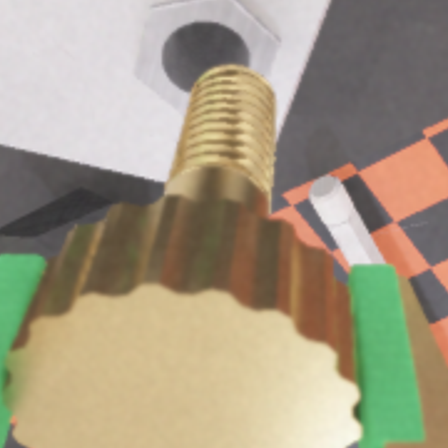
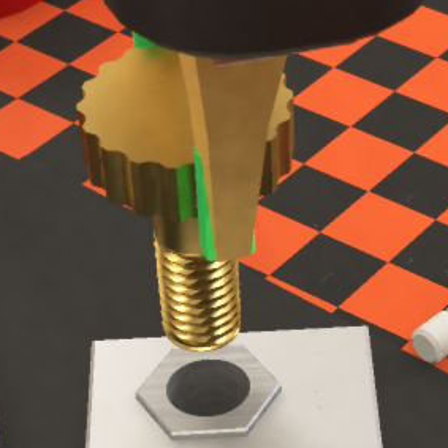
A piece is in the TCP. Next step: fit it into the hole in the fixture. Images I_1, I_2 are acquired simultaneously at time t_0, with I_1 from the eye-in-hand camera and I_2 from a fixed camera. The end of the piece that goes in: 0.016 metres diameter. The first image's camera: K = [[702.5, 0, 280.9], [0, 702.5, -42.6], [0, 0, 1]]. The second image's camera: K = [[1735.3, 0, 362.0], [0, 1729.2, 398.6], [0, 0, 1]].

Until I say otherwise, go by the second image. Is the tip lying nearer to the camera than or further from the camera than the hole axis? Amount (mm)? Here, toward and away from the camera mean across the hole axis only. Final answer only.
6.1 mm further
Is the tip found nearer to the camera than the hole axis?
No
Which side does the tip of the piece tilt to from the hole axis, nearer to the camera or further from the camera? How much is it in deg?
2.9° further
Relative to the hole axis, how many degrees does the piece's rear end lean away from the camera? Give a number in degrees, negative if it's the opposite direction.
-2.9
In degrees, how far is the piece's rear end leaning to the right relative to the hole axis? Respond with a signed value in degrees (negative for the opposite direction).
0.9
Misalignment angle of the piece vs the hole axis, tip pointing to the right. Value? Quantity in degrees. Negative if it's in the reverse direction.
-0.9
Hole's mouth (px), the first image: (205, 59)
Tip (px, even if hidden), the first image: (234, 100)
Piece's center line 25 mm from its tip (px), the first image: (216, 201)
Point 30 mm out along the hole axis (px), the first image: (188, 165)
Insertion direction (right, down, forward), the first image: [-0.01, -0.41, 0.91]
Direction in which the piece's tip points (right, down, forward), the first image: [0.04, -0.41, 0.91]
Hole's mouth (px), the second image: (208, 387)
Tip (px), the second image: (202, 327)
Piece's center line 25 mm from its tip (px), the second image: (195, 233)
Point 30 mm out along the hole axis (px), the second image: (197, 273)
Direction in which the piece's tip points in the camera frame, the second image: [-0.01, 0.69, 0.72]
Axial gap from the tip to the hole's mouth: 11.0 mm
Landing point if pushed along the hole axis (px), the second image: (206, 367)
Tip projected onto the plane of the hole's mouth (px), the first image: (237, 66)
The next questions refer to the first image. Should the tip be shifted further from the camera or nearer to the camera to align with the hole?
Nearer
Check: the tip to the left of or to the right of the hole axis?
Right
